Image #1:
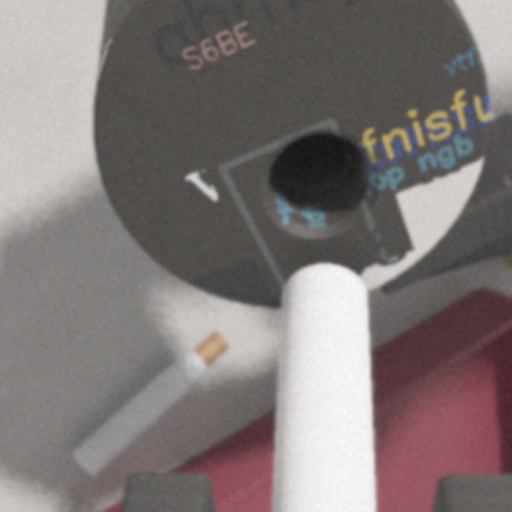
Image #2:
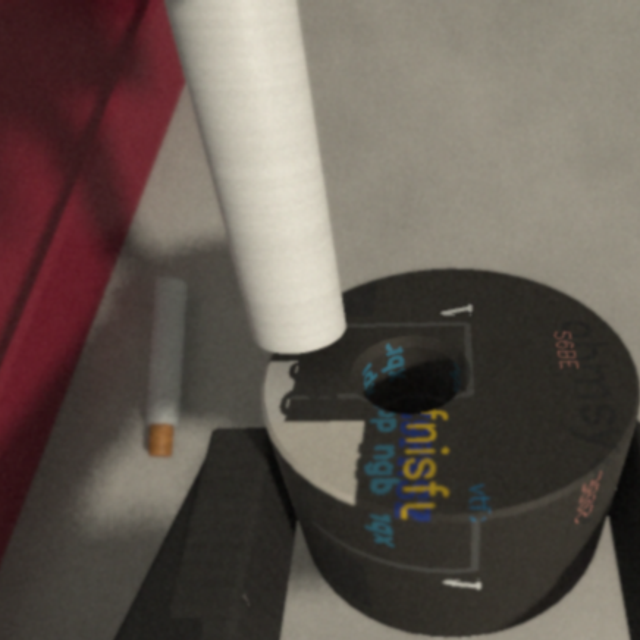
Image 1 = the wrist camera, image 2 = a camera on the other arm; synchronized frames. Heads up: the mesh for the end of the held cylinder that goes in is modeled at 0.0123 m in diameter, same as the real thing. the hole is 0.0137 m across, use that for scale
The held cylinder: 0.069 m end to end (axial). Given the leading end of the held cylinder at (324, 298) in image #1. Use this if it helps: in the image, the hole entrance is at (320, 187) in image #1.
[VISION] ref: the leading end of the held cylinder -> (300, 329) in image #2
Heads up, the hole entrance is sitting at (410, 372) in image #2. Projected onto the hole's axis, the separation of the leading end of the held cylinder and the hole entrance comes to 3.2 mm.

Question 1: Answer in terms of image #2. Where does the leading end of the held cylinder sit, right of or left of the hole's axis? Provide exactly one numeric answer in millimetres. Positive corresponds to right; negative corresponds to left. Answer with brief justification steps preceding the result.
Tip at (300, 329), hole at (410, 372)
Gap along the axis ≈ 3.2 mm
Pushed straight in, it lands at (304, 348)
Its miss has a component of 100.9 px left
Scale that way ≈ 7.41 px/mm
Offset = 100.9 / 7.41 = 13.6 mm
So: -13.6

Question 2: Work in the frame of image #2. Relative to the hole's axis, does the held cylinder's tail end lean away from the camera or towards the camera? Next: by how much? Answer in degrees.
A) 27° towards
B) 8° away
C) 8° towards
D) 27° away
B

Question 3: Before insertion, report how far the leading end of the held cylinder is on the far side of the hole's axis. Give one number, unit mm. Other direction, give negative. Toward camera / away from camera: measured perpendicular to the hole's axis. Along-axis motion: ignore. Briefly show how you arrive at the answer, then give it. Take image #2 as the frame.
Image #2: tip at (300, 329), hole at (410, 372)
Image #1: tip at (324, 298), hole at (320, 187)
Let g be the gap along the axis, d the offset away from image #2's camera, and s the offset to the right in image #2
s ≈ -13.6 mm
In image #2 it looks 6.8 mm out along the axis: 0.76 g + 0.64 d + 0.07 s = 6.8
In image #1 it looks -2.7 mm across the axis (right is positive): -0.93 d - 0.37 s = -2.7
Solving: g = 3.2 mm, d = 8.3 mm
So: 8.3
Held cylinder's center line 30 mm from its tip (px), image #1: (323, 464)
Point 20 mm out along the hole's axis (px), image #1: (340, 281)
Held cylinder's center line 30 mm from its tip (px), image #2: (246, 71)
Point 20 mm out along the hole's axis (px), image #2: (399, 231)
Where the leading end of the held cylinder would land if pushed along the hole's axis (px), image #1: (321, 284)
